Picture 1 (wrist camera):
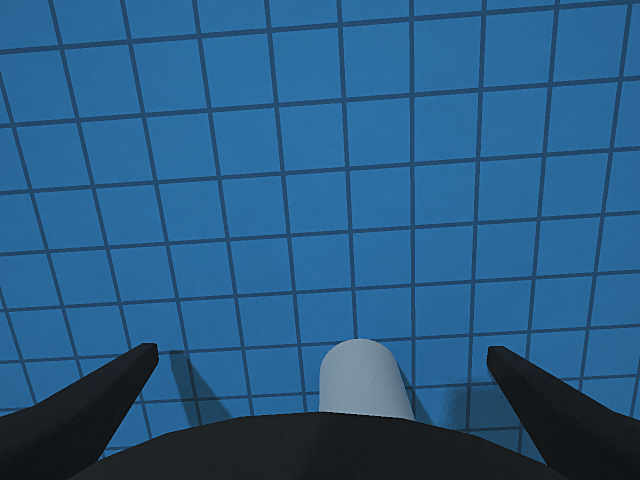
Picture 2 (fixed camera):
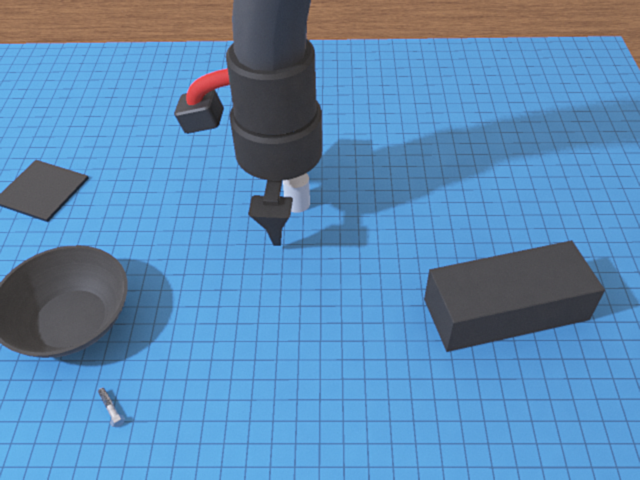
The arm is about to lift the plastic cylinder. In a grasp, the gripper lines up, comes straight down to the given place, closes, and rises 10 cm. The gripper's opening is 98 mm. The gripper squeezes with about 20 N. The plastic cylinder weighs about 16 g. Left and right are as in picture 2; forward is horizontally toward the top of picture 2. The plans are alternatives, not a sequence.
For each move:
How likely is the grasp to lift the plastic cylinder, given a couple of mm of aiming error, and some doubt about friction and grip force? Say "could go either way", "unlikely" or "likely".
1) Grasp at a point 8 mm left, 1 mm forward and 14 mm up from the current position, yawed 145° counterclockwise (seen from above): could go either way
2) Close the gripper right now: unlikely
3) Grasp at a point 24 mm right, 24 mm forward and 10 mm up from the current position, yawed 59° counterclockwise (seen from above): unlikely
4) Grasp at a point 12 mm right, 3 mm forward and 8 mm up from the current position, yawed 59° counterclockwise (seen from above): likely
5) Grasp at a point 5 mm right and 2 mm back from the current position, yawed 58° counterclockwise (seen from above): unlikely
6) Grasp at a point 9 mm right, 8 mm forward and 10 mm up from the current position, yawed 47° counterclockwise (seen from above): likely
